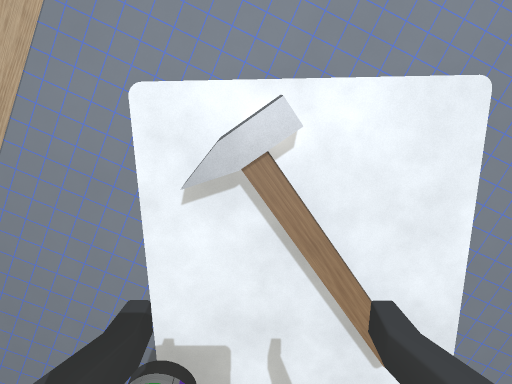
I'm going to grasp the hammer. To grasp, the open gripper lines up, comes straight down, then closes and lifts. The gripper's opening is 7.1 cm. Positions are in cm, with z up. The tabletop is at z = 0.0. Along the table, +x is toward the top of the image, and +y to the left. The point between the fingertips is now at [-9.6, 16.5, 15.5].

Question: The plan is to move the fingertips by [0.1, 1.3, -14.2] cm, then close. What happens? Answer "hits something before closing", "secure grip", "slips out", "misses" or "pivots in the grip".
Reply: hits something before closing

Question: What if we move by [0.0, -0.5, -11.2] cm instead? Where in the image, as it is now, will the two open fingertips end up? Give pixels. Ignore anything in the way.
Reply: [207, 208] and [324, 209]

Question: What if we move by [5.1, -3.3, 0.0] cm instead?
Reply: [253, 164] and [497, 165]

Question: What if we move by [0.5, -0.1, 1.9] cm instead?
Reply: [134, 344] and [393, 344]

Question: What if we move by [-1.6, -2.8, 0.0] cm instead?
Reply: [238, 358] and [447, 358]

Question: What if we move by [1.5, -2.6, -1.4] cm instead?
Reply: [233, 256] and [435, 257]

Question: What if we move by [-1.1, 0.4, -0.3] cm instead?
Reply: [143, 341] and [352, 341]

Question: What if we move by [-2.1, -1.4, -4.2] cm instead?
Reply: [209, 301] and [368, 301]
